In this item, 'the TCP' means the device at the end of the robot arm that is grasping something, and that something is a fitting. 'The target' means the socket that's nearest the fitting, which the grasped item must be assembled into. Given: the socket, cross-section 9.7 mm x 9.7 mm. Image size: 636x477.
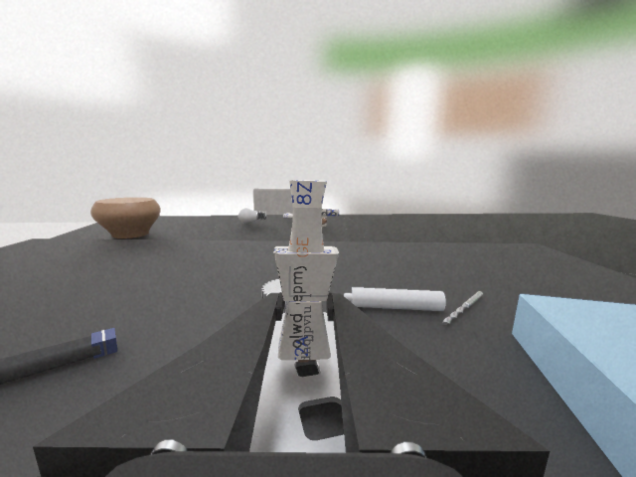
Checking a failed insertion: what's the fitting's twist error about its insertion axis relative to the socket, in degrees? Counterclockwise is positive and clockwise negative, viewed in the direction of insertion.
-10°

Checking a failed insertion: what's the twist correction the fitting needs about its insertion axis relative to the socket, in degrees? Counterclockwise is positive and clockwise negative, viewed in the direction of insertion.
10°

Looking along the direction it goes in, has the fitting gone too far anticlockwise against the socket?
No

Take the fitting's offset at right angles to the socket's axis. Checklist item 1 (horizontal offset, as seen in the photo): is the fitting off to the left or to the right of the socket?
Left

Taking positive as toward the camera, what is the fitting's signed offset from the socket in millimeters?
-3.2 mm
